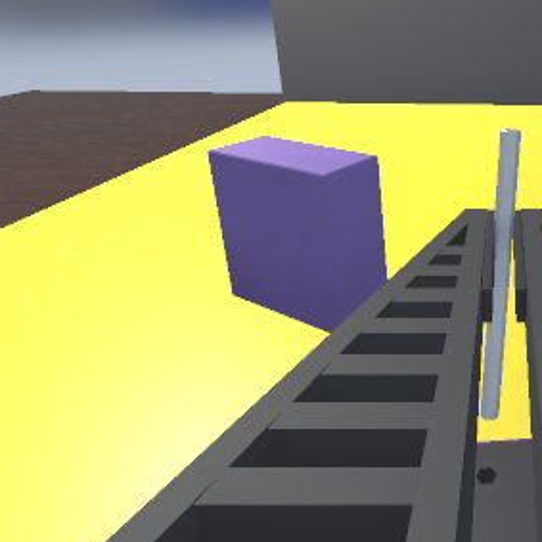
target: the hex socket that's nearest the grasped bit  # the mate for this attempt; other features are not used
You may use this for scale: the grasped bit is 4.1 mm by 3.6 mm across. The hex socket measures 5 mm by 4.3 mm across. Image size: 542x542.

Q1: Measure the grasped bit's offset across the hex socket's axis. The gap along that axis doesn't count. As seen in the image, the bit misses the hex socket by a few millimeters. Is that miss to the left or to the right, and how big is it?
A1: To the right, 0.8 mm
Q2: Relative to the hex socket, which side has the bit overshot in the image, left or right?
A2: Right
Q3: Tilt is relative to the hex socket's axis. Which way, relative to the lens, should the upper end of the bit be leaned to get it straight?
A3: Toward the lens
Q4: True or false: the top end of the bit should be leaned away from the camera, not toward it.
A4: False
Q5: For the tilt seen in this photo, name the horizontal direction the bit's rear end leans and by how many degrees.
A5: Right, 4°
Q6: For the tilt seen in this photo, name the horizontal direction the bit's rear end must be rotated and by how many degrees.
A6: Left, 4°
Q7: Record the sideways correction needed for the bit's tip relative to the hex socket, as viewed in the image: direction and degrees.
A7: Right, 4°
